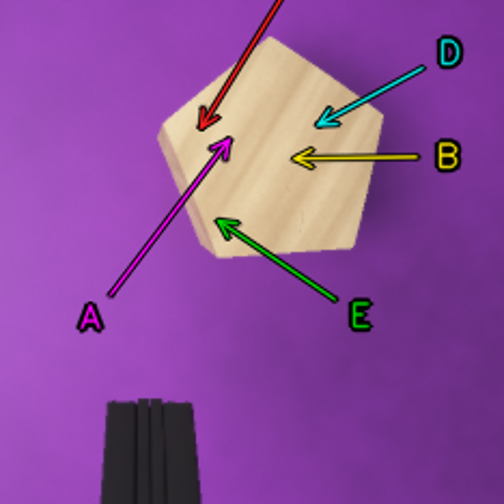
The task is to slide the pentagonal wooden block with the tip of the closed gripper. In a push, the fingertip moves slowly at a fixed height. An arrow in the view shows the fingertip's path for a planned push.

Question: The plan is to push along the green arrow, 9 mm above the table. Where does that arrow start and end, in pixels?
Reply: From [335, 299] to [218, 220]

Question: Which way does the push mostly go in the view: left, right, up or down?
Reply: left

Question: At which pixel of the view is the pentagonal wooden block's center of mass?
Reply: [264, 158]

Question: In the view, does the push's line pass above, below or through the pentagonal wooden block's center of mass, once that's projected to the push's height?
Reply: Below it

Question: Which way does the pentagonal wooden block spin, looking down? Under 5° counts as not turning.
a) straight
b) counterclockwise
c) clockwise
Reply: c
